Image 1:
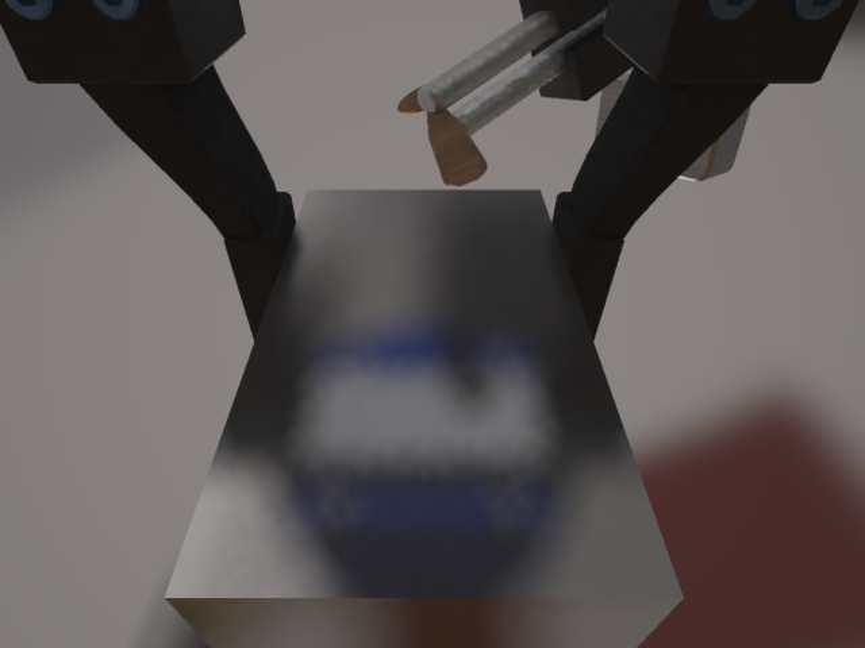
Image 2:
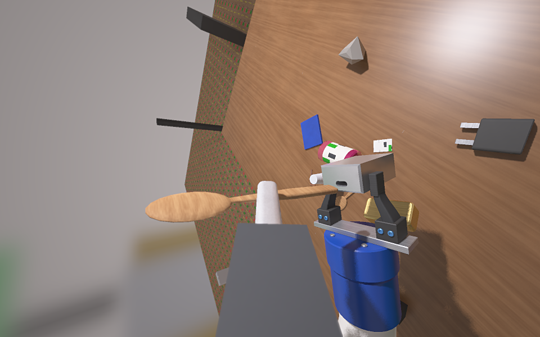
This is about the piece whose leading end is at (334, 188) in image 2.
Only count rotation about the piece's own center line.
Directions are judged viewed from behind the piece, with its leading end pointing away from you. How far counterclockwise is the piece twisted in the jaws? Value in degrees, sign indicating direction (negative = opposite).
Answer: 0
